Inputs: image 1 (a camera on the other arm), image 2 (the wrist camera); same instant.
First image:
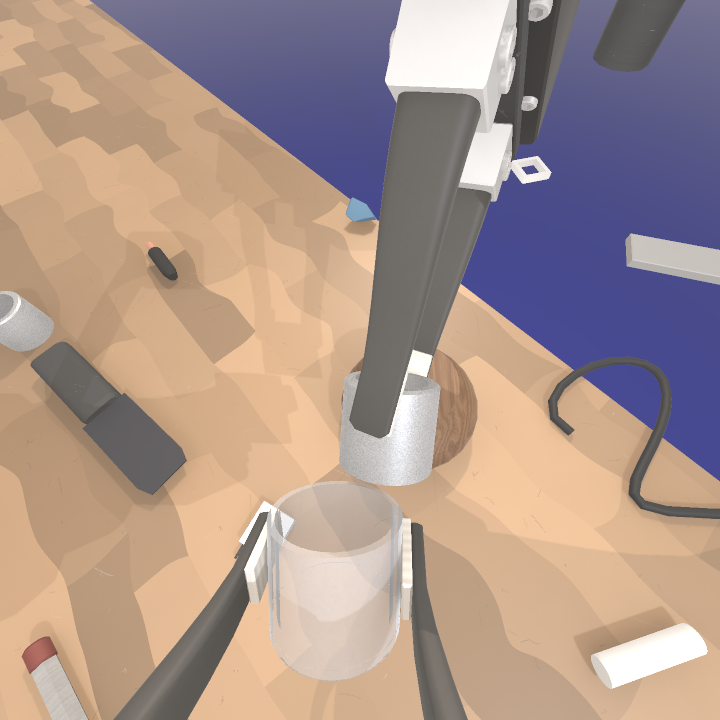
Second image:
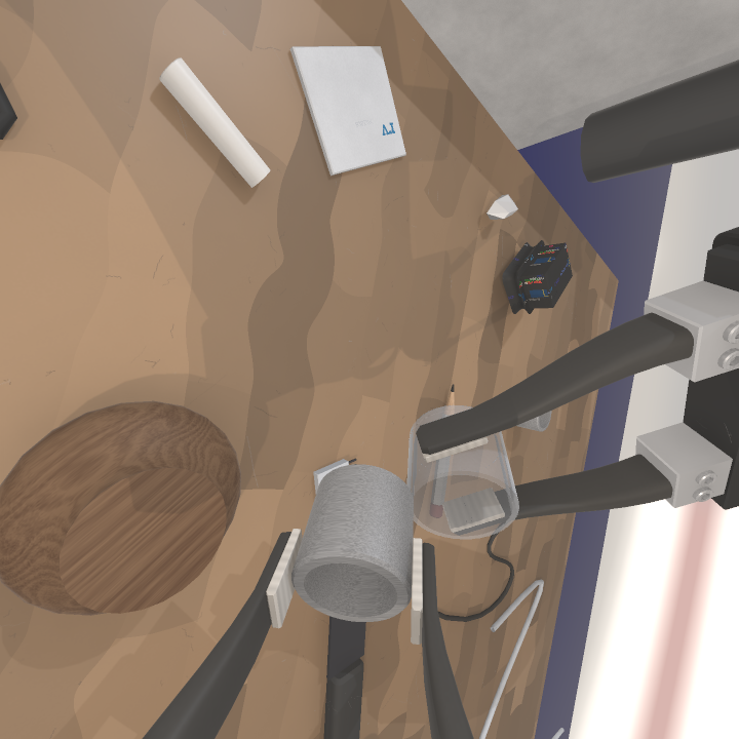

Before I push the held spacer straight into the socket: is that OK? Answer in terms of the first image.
Not yet. Tilt the held spacer's rear end 3 deg to the left, pivoting on its leading end. Move the held spacer 0.0135 m to the left and 0.0253 m nearer to the camera. Then slide it straight in.
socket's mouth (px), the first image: (335, 512)
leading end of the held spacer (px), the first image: (384, 461)
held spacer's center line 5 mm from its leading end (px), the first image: (386, 447)
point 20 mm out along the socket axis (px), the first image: (335, 433)
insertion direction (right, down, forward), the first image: [-0.01, 0.99, 0.13]
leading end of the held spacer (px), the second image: (365, 499)
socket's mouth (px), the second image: (461, 507)
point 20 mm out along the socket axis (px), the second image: (467, 576)
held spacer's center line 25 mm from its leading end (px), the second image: (351, 584)
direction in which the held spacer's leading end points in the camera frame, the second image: [0.12, -0.50, 0.86]
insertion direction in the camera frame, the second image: [0.13, -0.56, 0.82]
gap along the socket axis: 0.0021 m
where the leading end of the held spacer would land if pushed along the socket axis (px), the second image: (365, 494)
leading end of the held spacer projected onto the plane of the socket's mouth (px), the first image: (384, 468)
